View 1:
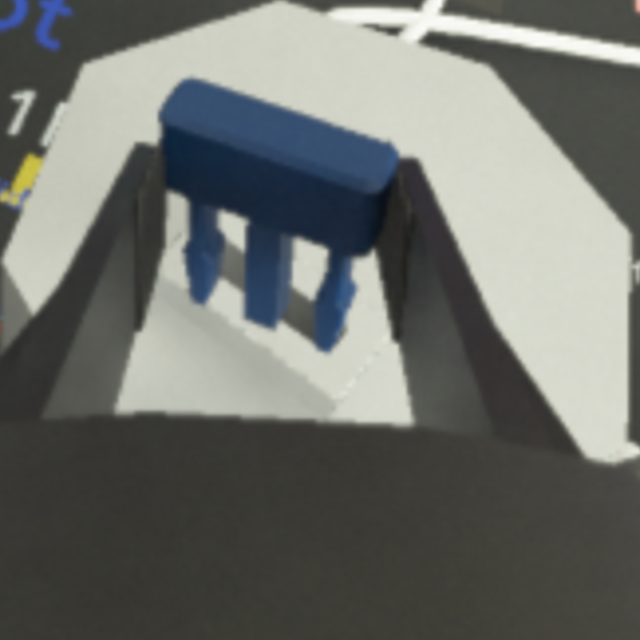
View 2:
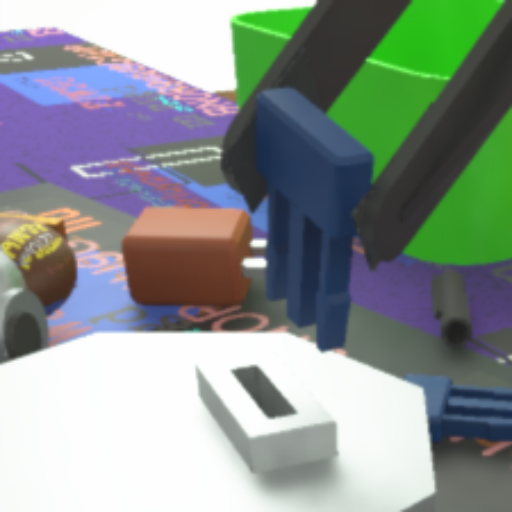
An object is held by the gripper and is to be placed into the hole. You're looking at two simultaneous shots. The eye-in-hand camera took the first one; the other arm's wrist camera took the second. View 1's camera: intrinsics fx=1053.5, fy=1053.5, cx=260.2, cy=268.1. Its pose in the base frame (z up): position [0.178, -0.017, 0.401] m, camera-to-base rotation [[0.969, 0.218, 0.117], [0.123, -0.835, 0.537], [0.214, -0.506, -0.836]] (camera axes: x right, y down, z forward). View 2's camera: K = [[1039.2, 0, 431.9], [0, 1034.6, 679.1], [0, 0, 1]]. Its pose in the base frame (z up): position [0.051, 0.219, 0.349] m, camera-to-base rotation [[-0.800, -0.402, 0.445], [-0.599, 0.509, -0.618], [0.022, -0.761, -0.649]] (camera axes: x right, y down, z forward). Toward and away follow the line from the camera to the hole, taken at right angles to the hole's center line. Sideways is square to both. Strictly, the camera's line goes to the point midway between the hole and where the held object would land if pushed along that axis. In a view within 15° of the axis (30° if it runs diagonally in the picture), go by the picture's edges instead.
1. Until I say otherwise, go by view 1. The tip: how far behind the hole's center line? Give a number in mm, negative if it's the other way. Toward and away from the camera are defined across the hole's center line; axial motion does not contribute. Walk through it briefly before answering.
View 1: tip at [266, 312], hole at [274, 294]
View 2: tip at [304, 321], hole at [262, 390]
Let g be the gap along the axis, d the offset away from view 1's camera, and s the offset to the right in view 1
s ≈ 0.0 mm
In view 1 it looks -3.0 mm out along the axis: 0.53 g + 0.84 d = -3.0
In view 2 it looks 13.6 mm out along the axis: 0.91 g - 0.2 d + 0.36 s = 13.6
Solving: g = 12.4 mm, d = -11.4 mm
Answer: -11.4
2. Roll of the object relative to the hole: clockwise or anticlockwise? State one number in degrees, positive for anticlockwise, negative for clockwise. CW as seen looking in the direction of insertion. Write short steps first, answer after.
Across its tip, its midline runs from [198, 286] to [337, 339]
Matched to the hole, that would run from [204, 277] to [331, 349]
So it's rolled about 10° anticlockwise
Answer: +10
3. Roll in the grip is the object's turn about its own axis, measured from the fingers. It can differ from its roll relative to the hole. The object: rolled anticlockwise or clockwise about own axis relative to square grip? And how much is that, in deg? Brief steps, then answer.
Across its tip, its midline runs from [198, 286] to [337, 339]
Square in the fingers, that would run from [190, 308] to [342, 316]
So it's rolled about 21° clockwise
Answer: Clockwise, 21°
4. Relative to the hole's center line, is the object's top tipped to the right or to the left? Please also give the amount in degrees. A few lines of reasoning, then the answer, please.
Tip at [266, 312]
30 mm back along its center line: [274, 182]
If it were straight, that would be at [317, 202]
The difference has a component of 48.0 px to the left
At about 7.81 px/mm, that's 48.0 / 7.81 = 6.1 mm
Its top leans asin(6.1 / 30) = 12° that way, so its tip points to the right
Answer: Left, 12°
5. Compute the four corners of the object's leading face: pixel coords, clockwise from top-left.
[206, 272], [344, 325], [329, 354], [189, 300]
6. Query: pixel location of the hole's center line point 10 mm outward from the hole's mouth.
[288, 264]
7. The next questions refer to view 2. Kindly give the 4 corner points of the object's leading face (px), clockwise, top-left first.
[264, 295], [288, 290], [345, 347], [321, 353]
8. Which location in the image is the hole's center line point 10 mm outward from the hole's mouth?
[258, 344]
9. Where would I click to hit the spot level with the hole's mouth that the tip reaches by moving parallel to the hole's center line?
[307, 377]
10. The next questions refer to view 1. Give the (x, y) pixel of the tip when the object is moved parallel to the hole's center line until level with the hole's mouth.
[249, 348]
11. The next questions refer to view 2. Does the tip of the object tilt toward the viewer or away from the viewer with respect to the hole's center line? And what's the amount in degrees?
Away, 11°
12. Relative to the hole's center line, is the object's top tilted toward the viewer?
Yes
